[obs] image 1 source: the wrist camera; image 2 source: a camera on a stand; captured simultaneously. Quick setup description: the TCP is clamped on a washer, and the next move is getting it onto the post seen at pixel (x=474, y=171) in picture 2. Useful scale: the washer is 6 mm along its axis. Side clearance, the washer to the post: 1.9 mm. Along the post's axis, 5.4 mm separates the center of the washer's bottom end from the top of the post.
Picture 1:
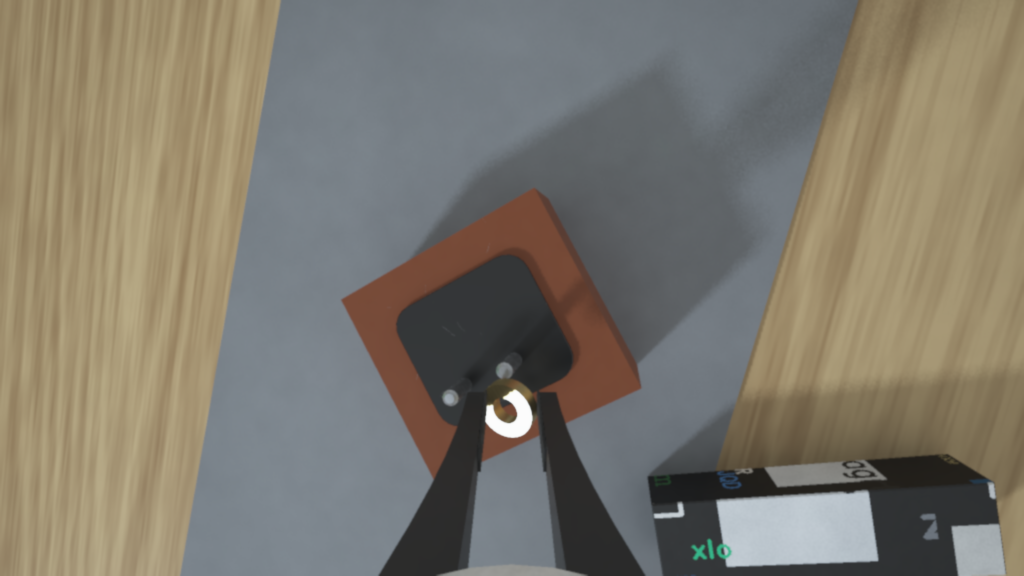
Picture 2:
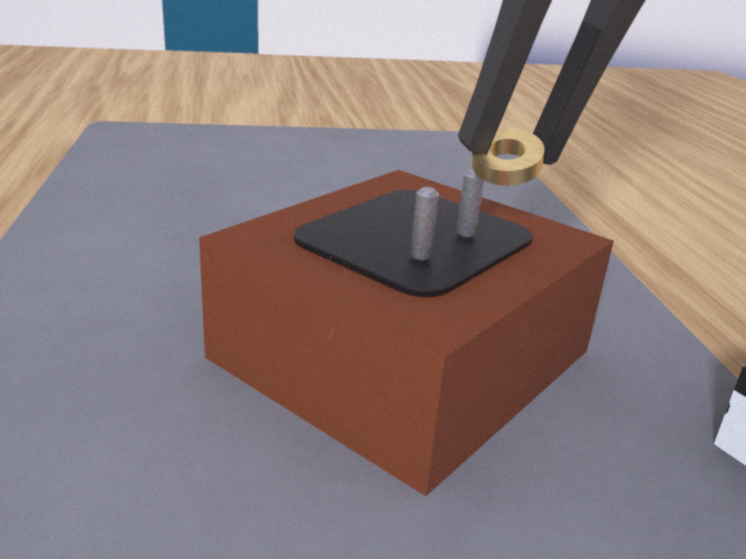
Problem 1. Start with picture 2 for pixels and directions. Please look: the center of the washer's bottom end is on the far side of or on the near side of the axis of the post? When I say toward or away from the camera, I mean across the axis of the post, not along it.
near side

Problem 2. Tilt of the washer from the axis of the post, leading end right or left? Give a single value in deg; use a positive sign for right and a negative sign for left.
6

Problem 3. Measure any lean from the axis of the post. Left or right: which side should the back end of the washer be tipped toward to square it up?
Right

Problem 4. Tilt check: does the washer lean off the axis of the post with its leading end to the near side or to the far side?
far side

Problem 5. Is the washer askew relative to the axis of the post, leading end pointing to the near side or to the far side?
far side
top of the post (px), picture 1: (503, 371)
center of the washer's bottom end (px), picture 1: (512, 403)
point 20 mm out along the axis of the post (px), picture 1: (491, 385)
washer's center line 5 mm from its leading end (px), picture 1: (505, 410)
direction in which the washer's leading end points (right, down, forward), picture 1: [0.45, -0.29, 0.85]
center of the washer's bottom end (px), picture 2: (507, 164)
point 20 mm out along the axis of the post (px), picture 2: (483, 106)
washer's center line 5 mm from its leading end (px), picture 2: (507, 150)
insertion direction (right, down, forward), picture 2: [-0.07, 0.89, 0.46]
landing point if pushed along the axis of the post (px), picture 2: (504, 181)
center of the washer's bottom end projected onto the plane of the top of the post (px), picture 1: (514, 399)
